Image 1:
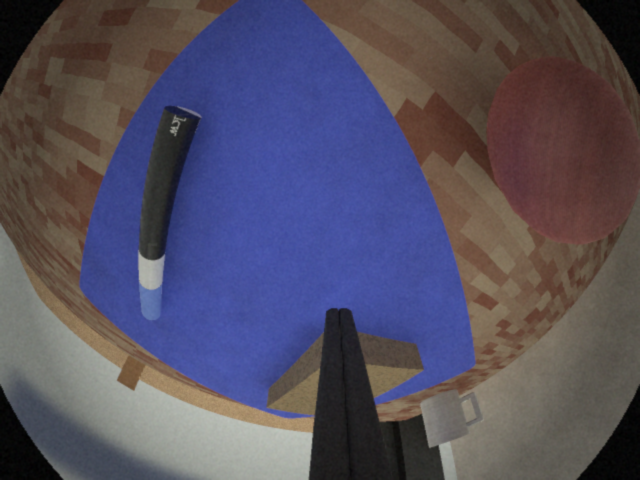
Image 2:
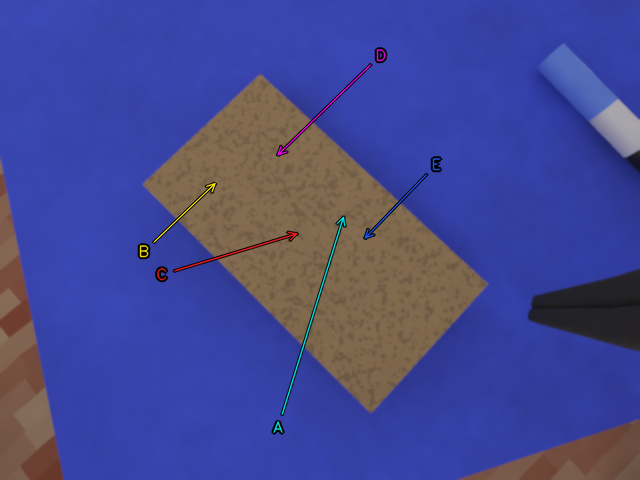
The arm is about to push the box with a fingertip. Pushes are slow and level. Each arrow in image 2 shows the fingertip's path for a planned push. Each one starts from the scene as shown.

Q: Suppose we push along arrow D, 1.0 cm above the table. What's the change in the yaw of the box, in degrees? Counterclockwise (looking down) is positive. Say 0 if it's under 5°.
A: 16

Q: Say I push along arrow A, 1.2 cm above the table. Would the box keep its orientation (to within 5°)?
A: No
